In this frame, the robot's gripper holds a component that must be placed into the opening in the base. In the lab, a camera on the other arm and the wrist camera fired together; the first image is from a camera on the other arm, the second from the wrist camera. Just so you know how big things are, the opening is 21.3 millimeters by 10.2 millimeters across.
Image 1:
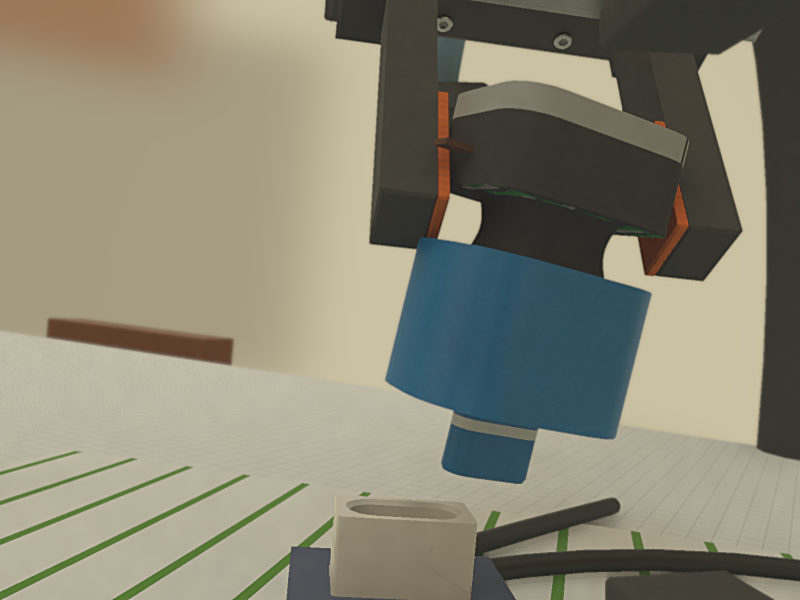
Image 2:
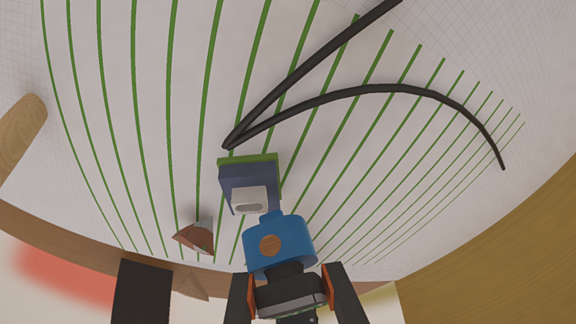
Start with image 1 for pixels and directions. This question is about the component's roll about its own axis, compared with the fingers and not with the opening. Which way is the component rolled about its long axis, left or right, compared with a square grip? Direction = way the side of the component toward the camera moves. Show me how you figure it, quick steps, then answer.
Across its tip, its midline runs from [444, 469] to [519, 480]
Square in the fingers, that would run from [440, 465] to [524, 483]
So it's rolled about 17° right
=> right

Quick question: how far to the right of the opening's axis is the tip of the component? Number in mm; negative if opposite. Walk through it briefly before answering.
Tip at [482, 474], opening at [404, 508]
Gap along the axis ≈ 7.4 mm
Pushed straight in, it lands at [479, 511]
Its miss has a component of 75.0 px right
Scale that way ≈ 5.08 px/mm
Offset = 75.0 / 5.08 = 14.8 mm
=> 14.8

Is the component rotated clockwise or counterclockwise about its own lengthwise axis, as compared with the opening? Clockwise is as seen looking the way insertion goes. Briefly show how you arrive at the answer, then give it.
Across its tip, its midline runs from [444, 469] to [519, 480]
Matched to the opening, that would run from [440, 465] to [524, 483]
So it's rolled about 17° counterclockwise
=> counterclockwise

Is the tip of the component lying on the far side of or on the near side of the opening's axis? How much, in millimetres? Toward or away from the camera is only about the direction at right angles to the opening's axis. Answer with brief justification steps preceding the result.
Image 1: tip at [482, 474], opening at [404, 508]
Image 2: tip at [270, 214], opening at [249, 208]
Let g be the gap along the axis, d the offset away from image 1's camera, and s the offset to the right in image 1
s ≈ 14.8 mm
In image 1 it looks 7.9 mm out along the axis: 0.97 g + 0.26 d - 0.01 s = 7.9
In image 2 it looks 4.5 mm out along the axis: 0.84 g - 0.54 d + 0.01 s = 4.5
Solving: g = 7.4 mm, d = 3.4 mm
=> 3.4 mm to the far side

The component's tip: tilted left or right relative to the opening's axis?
left

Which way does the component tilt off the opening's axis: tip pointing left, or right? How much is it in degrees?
9 deg left

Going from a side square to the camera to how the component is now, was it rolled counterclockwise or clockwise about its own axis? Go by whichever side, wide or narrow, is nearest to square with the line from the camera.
counterclockwise
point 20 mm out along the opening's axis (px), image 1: [413, 407]
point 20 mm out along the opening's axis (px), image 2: [250, 231]
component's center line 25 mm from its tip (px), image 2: [277, 245]
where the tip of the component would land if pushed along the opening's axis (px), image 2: [269, 206]

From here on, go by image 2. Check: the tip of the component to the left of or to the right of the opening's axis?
right

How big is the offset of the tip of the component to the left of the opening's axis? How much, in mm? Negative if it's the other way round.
-15.0
